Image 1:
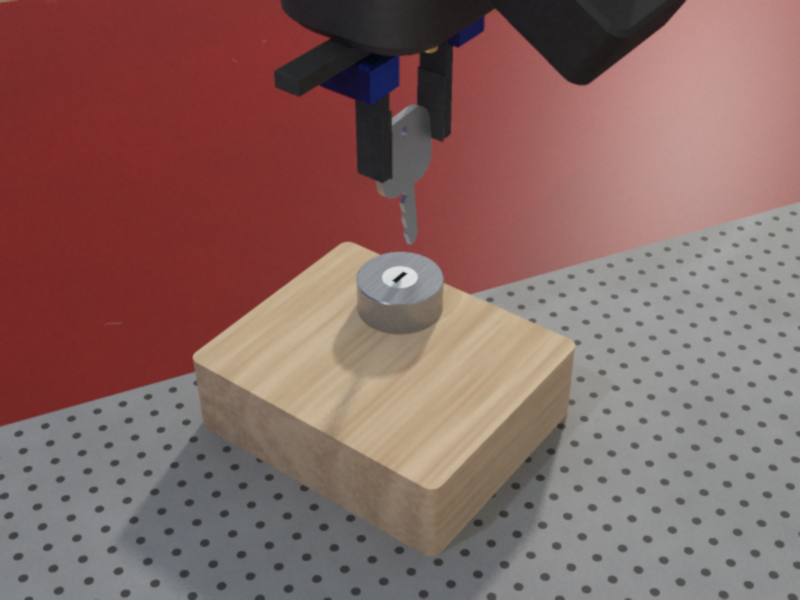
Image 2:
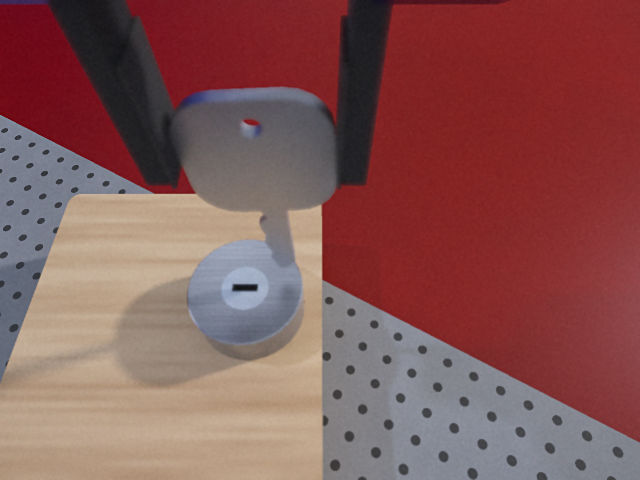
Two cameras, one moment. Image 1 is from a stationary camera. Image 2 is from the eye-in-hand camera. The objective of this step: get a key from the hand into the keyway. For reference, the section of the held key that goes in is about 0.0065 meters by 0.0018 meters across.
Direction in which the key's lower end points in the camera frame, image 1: [0.07, 0.77, 0.63]
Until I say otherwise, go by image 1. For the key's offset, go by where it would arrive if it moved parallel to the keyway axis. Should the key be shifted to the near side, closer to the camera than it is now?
Yes
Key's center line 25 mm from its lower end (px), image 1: (405, 184)
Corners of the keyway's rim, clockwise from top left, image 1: (391, 280), (403, 271), (408, 273), (396, 283)
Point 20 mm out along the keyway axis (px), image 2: (231, 250)
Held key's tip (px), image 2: (284, 264)
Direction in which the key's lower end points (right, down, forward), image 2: [0.05, 0.55, 0.83]
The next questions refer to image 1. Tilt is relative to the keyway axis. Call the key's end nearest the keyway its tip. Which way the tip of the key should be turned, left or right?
It should be turned to the left.
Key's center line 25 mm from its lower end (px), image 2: (269, 203)
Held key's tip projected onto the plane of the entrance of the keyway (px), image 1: (410, 259)
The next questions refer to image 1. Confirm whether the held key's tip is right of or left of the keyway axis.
Right
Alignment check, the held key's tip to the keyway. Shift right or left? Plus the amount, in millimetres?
4.0 mm left
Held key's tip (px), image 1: (410, 242)
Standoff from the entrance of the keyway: 7.4 mm
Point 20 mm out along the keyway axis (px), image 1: (399, 230)
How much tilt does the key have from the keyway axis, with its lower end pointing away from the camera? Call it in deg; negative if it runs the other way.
1
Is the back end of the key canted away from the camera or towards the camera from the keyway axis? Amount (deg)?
1° towards
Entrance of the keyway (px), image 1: (399, 277)
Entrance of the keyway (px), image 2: (245, 287)
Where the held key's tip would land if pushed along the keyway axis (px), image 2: (286, 277)
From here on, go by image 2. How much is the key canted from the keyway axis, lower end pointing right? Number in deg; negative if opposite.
2
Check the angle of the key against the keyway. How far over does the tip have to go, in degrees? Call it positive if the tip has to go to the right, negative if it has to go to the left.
-2°
